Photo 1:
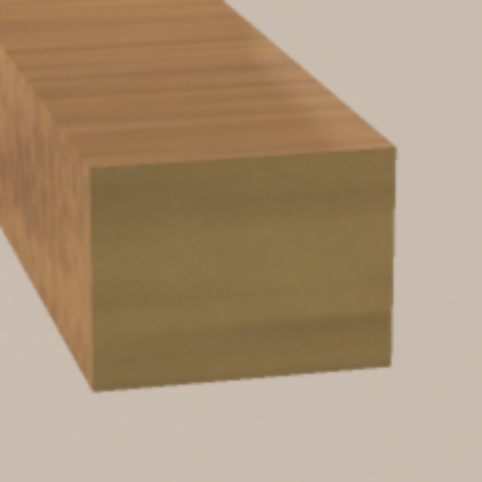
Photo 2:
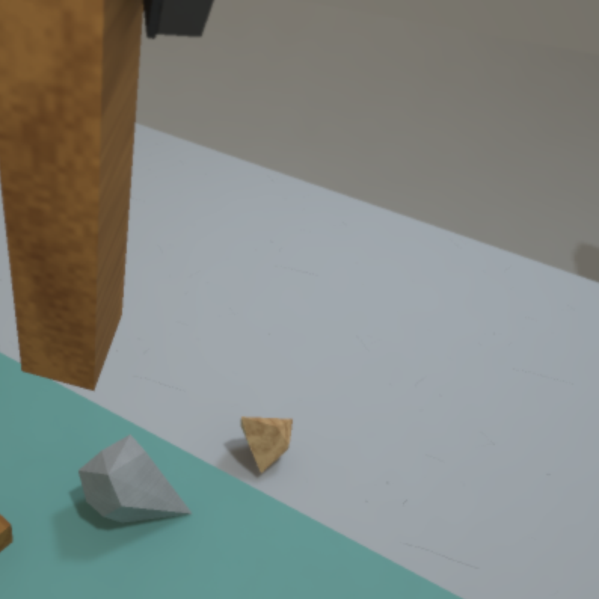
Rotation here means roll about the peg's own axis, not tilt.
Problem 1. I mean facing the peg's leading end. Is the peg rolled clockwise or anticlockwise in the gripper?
anticlockwise
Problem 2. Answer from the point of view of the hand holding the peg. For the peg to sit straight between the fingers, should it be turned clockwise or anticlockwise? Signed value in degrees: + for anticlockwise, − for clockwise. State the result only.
17.5
